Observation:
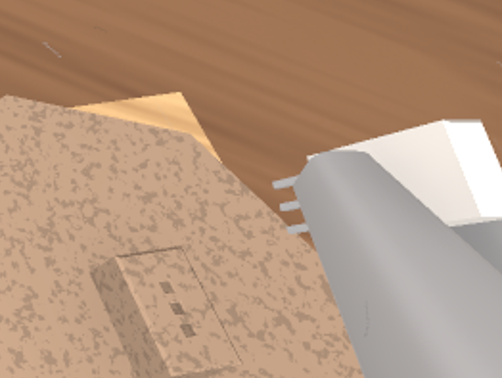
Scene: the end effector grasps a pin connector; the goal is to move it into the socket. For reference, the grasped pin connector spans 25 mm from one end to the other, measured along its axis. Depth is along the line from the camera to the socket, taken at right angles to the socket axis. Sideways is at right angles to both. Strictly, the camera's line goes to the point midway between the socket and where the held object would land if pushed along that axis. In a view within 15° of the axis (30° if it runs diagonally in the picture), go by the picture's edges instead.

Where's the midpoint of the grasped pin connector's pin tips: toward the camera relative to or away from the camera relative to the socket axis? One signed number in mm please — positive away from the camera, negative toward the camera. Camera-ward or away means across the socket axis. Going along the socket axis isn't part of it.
11.7
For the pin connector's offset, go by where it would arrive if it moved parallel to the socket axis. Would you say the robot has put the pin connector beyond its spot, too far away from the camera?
Yes
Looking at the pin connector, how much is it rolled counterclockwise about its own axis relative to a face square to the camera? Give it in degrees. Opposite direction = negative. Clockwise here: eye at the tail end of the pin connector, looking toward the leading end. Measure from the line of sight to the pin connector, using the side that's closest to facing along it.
-10.4
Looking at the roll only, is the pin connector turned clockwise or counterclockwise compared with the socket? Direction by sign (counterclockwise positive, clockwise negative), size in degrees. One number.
-7.9
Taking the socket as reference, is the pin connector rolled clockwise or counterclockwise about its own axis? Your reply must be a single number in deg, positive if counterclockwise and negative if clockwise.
-7.9
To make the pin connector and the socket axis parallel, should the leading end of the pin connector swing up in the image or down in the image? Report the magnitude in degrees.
10.9° down
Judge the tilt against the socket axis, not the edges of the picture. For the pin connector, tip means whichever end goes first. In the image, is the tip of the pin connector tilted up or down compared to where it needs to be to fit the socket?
up
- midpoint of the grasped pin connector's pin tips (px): [283, 207]
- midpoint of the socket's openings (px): [178, 307]
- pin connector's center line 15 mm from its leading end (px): [390, 185]
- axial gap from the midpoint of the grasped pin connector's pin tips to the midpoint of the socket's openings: 12.0 mm
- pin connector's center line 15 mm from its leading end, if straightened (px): [373, 157]
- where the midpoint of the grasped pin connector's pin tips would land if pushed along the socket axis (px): [225, 239]
